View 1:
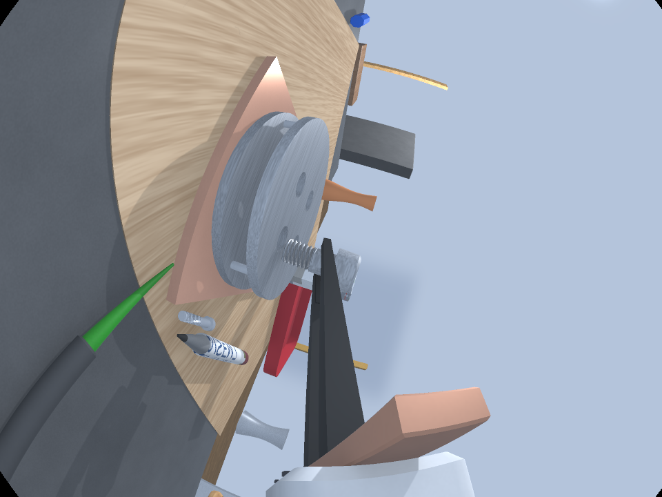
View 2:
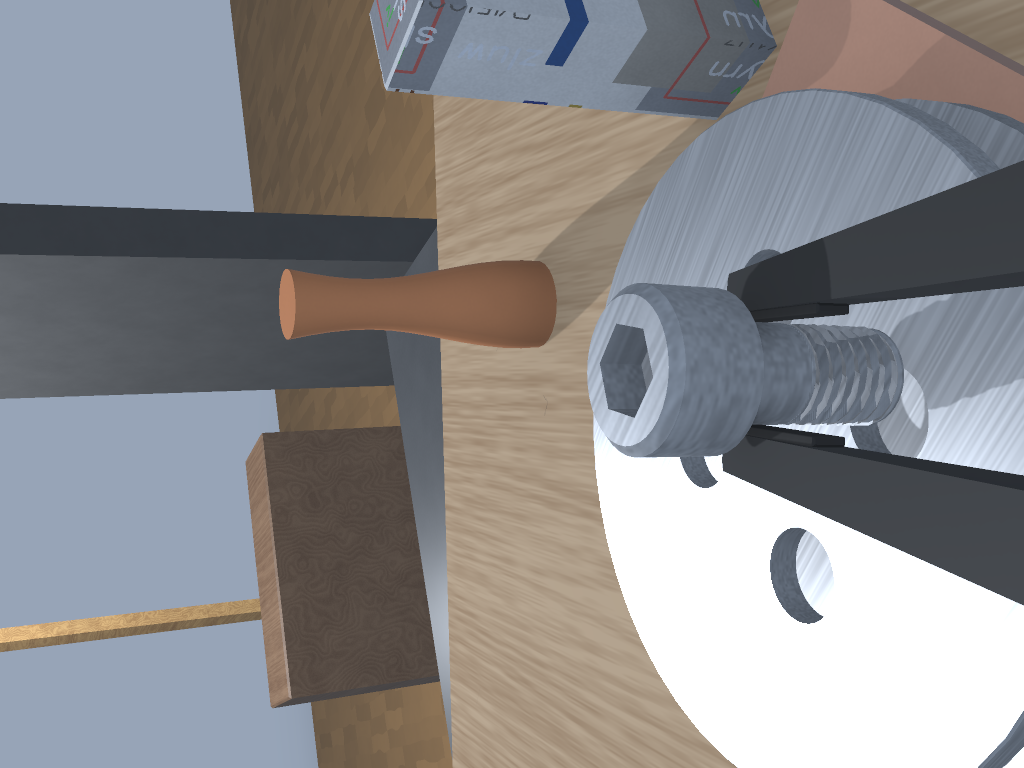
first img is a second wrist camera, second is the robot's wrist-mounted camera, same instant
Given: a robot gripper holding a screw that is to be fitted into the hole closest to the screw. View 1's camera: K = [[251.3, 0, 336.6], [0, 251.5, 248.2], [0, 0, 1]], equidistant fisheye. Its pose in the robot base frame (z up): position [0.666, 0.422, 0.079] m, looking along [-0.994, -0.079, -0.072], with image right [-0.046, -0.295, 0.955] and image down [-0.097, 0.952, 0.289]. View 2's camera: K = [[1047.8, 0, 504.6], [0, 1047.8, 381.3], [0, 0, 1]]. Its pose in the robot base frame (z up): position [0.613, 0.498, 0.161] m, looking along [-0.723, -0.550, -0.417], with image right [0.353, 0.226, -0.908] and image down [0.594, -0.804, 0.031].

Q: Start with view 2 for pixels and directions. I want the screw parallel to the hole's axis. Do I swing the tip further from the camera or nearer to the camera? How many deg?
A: 1 degree nearer
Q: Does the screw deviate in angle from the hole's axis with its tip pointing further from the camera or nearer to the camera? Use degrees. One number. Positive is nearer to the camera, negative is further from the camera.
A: -1
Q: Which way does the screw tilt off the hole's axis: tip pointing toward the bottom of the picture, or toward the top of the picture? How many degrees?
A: 3 degrees down
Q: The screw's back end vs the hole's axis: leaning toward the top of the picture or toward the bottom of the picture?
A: up
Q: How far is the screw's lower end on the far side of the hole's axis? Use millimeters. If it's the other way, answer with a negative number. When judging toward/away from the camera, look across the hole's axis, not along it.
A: 0
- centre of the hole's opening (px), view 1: [282, 239]
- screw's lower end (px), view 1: [286, 249]
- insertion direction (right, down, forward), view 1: [-0.95, -0.29, 0.07]
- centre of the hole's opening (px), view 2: [886, 416]
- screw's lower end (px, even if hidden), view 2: [869, 376]
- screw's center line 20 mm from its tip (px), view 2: [769, 373]
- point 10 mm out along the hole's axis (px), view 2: [839, 419]
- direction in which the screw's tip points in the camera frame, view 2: [0.90, 0.02, 0.43]
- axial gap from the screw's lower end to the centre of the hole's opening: 4 mm
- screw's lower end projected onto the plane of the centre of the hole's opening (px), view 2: [886, 375]
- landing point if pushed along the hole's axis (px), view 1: [281, 248]
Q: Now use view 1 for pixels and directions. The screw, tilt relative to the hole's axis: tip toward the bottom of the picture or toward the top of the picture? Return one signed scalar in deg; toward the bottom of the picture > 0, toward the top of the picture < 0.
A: -3
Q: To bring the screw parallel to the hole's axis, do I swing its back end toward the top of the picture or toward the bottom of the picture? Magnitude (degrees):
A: 3 degrees up
